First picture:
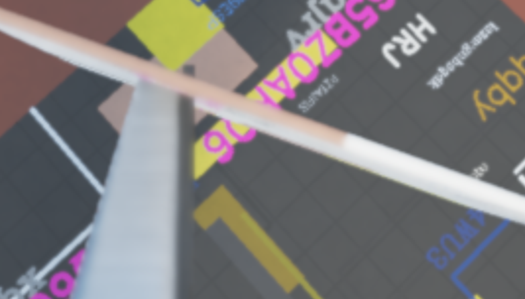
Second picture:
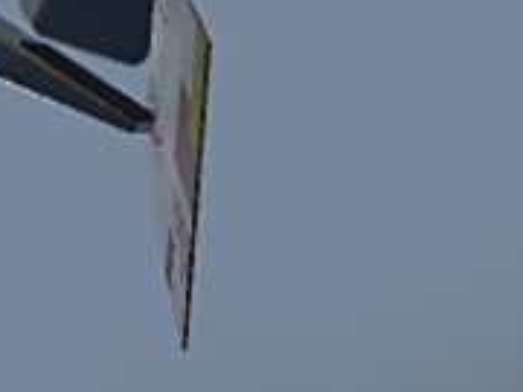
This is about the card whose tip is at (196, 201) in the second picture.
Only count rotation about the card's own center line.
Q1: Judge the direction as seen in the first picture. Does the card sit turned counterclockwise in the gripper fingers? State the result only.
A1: No
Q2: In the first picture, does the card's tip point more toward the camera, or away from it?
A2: Away
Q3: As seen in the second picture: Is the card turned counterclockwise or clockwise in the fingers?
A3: Counterclockwise
